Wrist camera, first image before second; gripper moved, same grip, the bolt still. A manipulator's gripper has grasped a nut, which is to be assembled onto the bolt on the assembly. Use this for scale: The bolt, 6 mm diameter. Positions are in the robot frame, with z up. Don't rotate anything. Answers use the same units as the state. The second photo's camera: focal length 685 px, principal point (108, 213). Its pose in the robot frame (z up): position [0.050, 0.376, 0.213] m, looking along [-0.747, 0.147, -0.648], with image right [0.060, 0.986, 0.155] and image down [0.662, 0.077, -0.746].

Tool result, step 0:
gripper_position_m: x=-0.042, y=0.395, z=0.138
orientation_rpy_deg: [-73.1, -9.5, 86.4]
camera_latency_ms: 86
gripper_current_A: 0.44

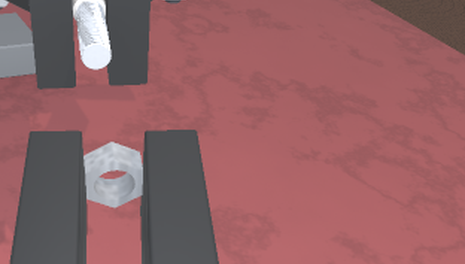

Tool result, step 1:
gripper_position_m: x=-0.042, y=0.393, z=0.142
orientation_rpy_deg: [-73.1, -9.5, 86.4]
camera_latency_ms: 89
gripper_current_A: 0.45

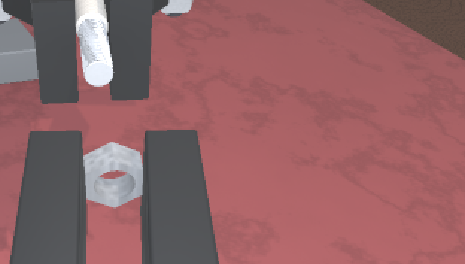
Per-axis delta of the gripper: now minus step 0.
x=0.000, y=-0.002, z=0.004
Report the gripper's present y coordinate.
0.393 m
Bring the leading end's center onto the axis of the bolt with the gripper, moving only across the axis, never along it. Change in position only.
x=0.000, y=-0.001, z=0.002
